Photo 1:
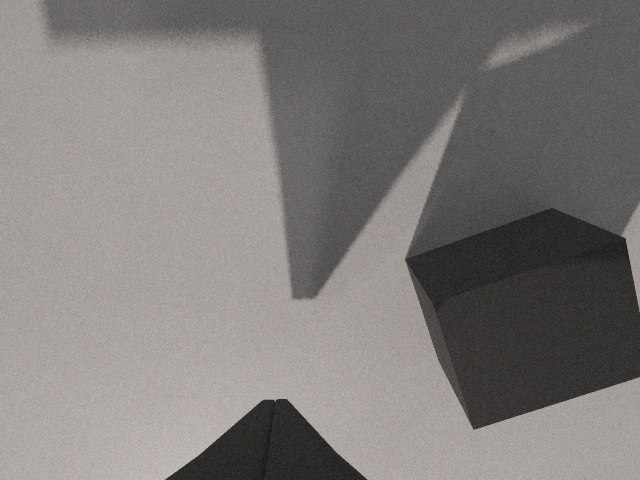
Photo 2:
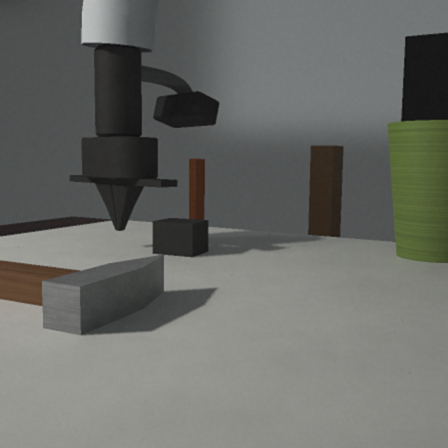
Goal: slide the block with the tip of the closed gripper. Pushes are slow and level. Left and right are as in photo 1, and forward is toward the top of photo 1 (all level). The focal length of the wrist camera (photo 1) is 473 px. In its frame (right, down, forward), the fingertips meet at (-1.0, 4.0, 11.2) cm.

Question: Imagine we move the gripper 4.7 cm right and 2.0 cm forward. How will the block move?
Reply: It slides along with almost no turn.

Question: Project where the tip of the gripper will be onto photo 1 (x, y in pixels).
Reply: (482, 329)

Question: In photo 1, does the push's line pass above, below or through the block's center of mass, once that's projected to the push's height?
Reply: Through it
